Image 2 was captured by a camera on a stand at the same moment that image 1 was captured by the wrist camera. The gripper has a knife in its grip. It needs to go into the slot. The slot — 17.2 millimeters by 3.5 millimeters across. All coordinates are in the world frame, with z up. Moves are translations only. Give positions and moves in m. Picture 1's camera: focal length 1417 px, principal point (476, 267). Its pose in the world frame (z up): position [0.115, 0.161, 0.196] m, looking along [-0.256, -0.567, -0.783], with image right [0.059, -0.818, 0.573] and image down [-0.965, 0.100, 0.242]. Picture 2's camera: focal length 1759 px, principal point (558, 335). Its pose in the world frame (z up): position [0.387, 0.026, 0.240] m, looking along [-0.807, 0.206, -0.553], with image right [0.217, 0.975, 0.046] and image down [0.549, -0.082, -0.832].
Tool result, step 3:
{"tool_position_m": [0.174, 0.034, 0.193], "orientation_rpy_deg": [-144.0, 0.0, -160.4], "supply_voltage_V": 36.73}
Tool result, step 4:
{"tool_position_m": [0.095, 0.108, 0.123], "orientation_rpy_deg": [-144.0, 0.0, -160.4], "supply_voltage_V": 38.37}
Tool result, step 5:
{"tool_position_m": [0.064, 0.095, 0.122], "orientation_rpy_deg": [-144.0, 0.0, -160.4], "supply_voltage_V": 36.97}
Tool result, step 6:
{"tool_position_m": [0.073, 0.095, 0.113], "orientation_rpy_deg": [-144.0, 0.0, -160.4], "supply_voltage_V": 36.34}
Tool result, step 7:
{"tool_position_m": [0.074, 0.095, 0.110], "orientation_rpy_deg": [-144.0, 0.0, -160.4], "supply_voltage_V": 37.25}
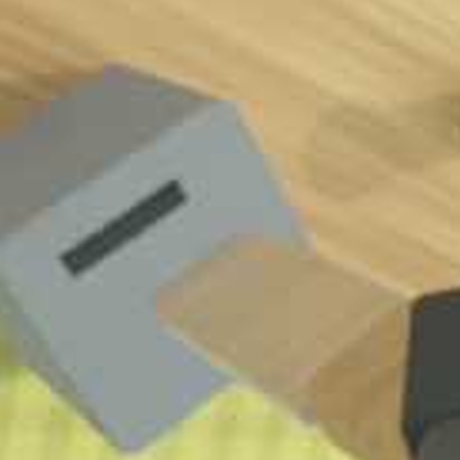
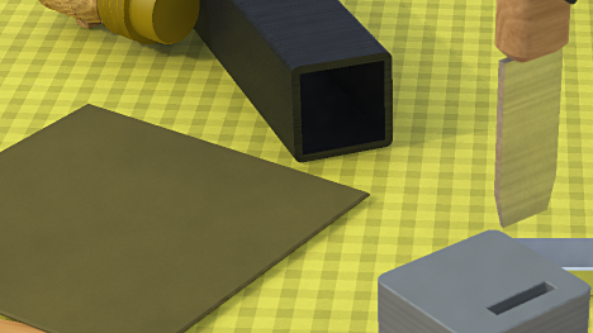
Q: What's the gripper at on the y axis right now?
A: 0.095

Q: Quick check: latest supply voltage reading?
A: 37.25 V

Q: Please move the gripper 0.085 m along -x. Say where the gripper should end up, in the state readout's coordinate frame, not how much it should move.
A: [-0.011, 0.095, 0.110]

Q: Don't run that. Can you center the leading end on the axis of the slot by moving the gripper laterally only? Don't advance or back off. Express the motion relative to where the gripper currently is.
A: [0.000, 0.000, 0.000]

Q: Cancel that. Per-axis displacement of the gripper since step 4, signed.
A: [-0.021, -0.013, -0.013]
